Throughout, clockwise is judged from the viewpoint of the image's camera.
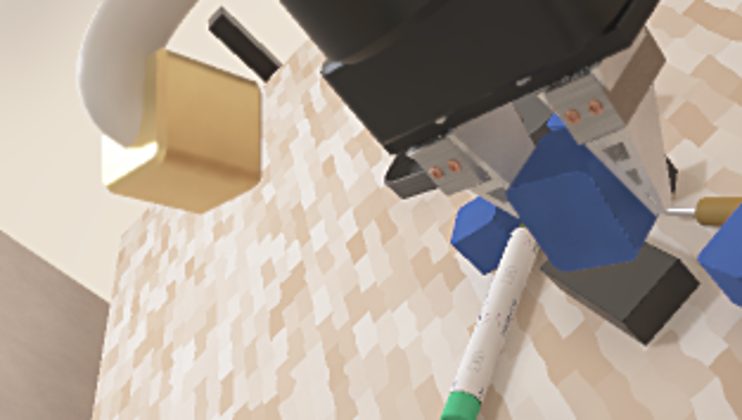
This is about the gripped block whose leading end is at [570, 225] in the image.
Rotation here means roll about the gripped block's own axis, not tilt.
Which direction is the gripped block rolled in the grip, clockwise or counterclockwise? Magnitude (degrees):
5° clockwise
